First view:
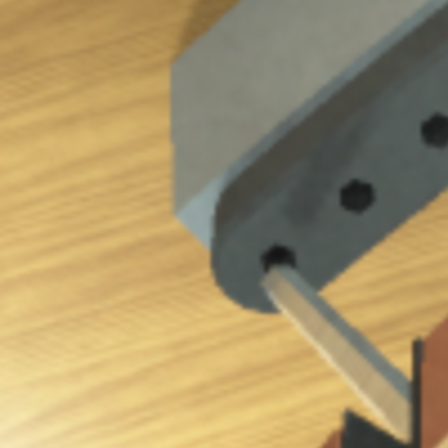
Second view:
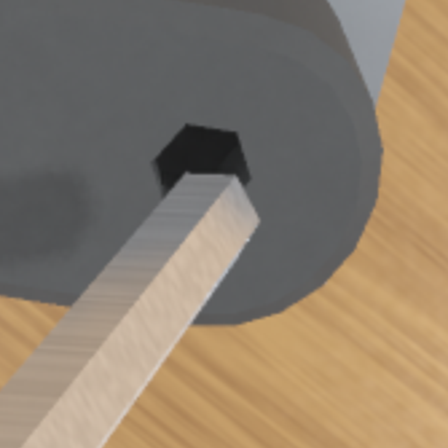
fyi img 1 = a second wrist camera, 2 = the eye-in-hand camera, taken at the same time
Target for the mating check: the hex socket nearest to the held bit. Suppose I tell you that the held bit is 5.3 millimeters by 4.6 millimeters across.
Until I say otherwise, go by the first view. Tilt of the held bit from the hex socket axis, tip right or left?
Left
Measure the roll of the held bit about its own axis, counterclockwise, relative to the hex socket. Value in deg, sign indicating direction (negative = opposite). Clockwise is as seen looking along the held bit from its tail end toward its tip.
13
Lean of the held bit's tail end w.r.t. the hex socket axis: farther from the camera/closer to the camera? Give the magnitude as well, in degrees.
11 deg closer
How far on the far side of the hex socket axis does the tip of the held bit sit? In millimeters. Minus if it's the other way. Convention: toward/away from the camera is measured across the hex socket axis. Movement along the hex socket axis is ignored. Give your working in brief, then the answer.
The first view: tip at [279, 282], hex socket at [279, 261]
The second view: tip at [211, 216], hex socket at [201, 171]
Let g be the gap along the axis, d the offset away from the first view's camera, and s the offset to the right in the first view
s ≈ 0.0 mm
In the first view it looks 3.0 mm out along the axis: 0.43 g + 0.9 d = 3.0
In the second view it looks 2.4 mm out along the axis: 0.34 g - 0.38 d - 0.86 s = 2.4
Solving: g = 7.0 mm, d = 0.0 mm
Final answer: 0.0
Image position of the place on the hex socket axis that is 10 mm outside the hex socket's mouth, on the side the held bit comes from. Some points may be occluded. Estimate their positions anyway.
[279, 291]
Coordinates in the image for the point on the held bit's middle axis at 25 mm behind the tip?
[329, 332]
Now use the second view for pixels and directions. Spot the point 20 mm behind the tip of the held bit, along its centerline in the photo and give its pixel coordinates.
[116, 338]
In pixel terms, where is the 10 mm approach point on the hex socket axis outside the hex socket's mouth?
[215, 238]
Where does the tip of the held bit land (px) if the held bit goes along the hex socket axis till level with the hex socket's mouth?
[201, 171]
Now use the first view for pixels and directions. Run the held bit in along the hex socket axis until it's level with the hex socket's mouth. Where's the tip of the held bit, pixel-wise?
[278, 261]
